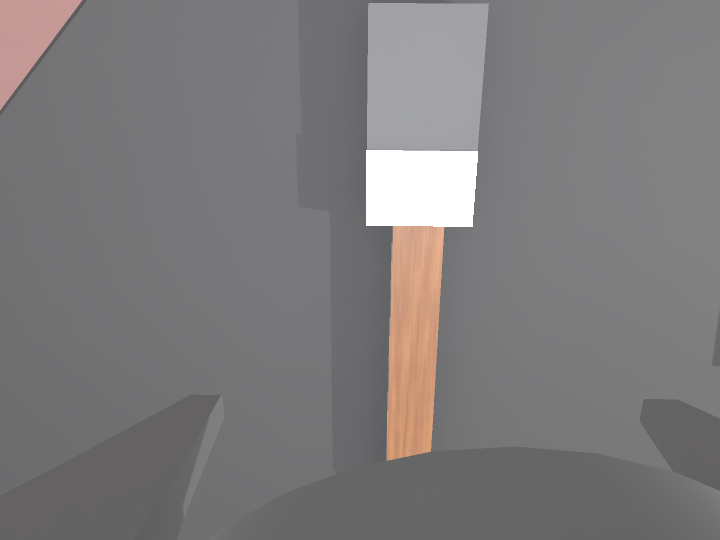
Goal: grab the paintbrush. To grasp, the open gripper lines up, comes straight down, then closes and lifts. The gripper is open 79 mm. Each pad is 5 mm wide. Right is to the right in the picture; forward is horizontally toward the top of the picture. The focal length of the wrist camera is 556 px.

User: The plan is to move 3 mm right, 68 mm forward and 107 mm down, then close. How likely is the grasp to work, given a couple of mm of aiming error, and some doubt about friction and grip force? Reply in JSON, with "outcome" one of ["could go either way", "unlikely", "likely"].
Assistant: {"outcome": "likely"}

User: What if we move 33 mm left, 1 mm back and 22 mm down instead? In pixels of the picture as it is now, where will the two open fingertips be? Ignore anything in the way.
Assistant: [108, 354] and [450, 356]

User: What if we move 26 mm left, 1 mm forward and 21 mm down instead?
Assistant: [135, 346] and [484, 348]

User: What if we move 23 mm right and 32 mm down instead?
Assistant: [350, 332] and [678, 334]

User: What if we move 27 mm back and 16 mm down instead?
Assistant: [250, 466] and [591, 471]

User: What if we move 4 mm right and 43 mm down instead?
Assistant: [279, 312] and [581, 314]

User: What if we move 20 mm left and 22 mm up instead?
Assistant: [60, 482] and [574, 490]
